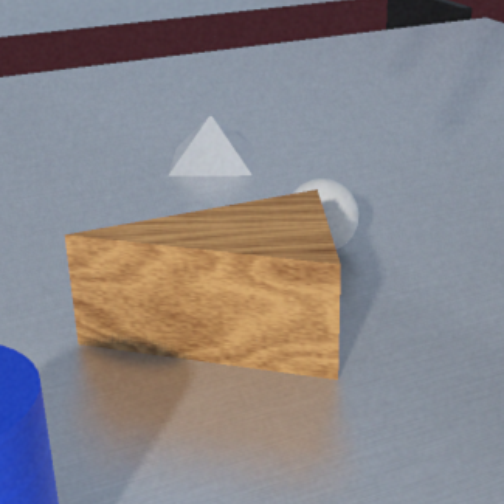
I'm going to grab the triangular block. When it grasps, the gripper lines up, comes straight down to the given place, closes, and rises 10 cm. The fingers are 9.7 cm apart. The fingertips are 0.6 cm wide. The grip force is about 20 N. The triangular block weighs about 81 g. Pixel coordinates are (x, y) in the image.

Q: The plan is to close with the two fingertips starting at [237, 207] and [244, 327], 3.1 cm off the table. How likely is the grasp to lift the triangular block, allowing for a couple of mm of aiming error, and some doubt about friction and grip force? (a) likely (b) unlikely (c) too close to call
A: a
